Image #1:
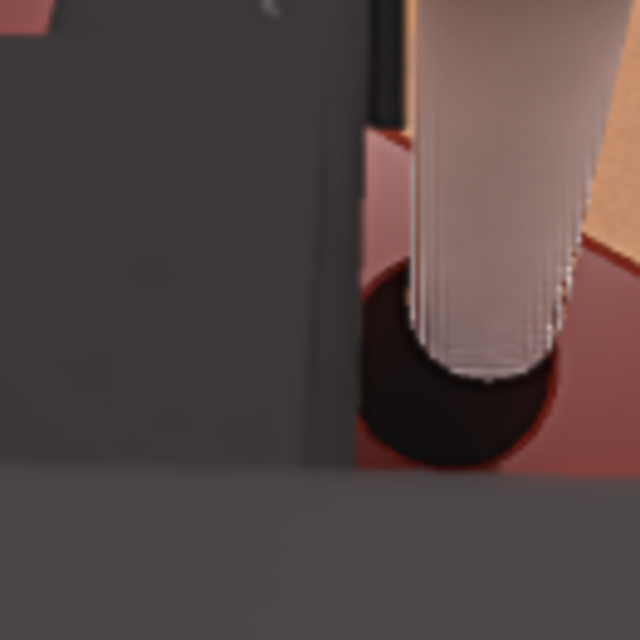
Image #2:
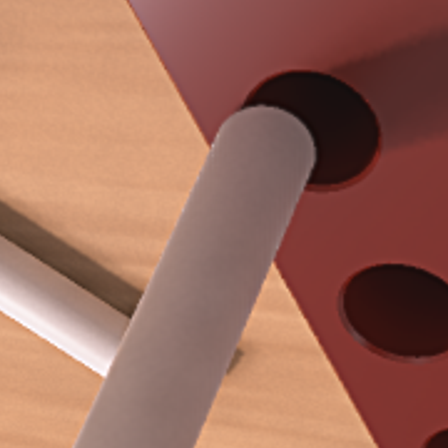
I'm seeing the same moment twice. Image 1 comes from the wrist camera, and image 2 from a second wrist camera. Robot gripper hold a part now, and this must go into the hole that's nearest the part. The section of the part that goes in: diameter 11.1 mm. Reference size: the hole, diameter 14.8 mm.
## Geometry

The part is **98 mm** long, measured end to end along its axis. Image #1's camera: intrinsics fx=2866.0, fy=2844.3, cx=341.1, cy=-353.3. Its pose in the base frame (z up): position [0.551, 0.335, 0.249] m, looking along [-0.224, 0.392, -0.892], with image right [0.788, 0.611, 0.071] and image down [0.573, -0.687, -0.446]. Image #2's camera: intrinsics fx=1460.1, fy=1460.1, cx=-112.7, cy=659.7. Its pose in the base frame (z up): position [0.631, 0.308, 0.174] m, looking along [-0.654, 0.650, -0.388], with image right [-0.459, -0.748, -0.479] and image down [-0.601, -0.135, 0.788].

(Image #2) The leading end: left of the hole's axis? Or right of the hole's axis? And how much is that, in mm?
3.4 mm left

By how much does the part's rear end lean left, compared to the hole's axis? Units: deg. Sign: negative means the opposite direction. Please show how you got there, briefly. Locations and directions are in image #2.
Leading end at (268, 142)
30 mm back along its center line: (178, 346)
If it were straight, that would be at (158, 332)
The difference has a component of 24.7 px right
At about 9.72 px/mm, that's 24.7 / 9.72 = 2.5 mm
Its rear end leans asin(2.5 / 30) = 5° that way, so its leading end points left
So: -5

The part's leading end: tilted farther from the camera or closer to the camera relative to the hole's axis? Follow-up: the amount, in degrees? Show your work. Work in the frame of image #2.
If it were straight, the part would be seen about 44° from end-on
It's seen about 45° from end-on
Its rear end leans 45 - 44 = 1° farther from the camera, so its leading end points closer to the camera
So: 1° closer

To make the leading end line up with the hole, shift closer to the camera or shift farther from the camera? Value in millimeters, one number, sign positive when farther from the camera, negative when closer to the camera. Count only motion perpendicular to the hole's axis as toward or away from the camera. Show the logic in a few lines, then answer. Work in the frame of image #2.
Image #2: leading end at (268, 142), hole at (309, 133)
Image #1: leading end at (486, 305), hole at (448, 361)
Let g be the gap along the axis, d the offset away from image #2's camera, and s the offset to the right in image #2
s ≈ -3.4 mm
In image #2 it looks 2.8 mm out along the axis: 0.68 g + 0.74 d + 0.01 s = 2.8
In image #1 it looks 0.7 mm across the axis (right is positive): -0.6 d - 0.8 s = 0.7
Solving: g = 0.5 mm, d = 3.4 mm
So: -3.4
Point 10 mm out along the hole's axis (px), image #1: (464, 328)
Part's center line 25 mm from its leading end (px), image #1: (497, 210)
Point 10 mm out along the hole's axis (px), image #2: (275, 194)
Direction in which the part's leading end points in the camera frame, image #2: [0.41, -0.83, 0.37]
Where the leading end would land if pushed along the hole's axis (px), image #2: (270, 139)
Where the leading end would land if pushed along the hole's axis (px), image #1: (485, 307)
